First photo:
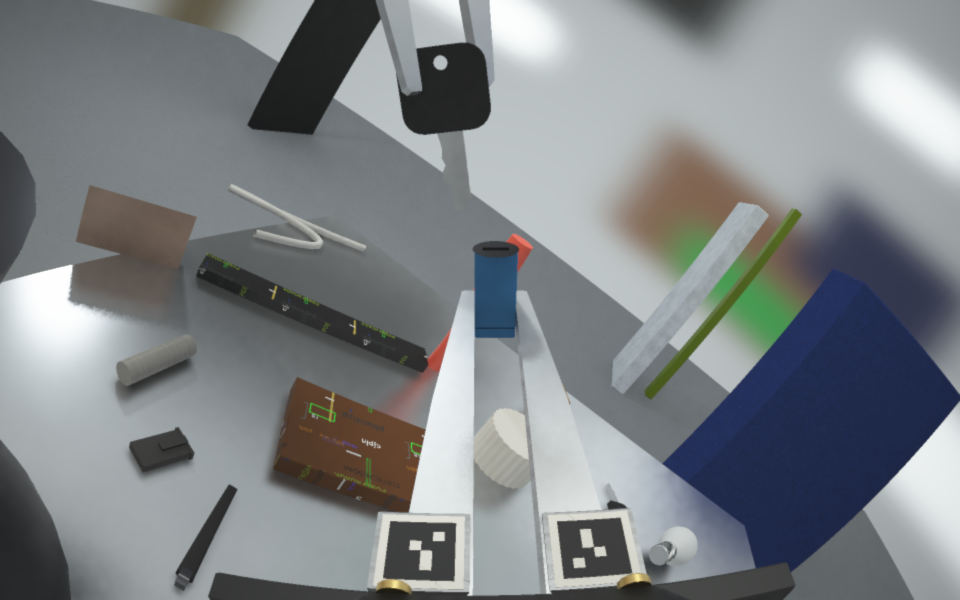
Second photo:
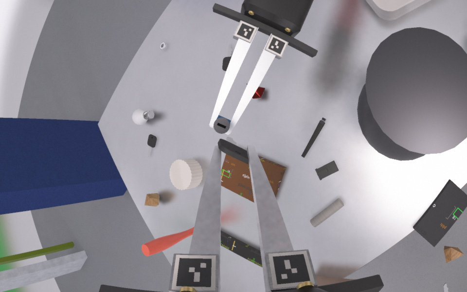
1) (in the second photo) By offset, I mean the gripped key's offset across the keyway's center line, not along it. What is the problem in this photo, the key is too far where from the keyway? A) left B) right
B
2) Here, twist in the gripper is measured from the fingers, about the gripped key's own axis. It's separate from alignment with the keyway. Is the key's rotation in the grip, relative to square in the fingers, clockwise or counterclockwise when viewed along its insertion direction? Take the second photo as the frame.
Clockwise
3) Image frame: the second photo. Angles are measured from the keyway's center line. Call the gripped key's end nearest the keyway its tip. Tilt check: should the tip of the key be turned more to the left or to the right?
right
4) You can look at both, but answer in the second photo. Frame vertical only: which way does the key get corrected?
Toward the top
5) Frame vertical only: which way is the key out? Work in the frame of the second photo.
Toward the bottom
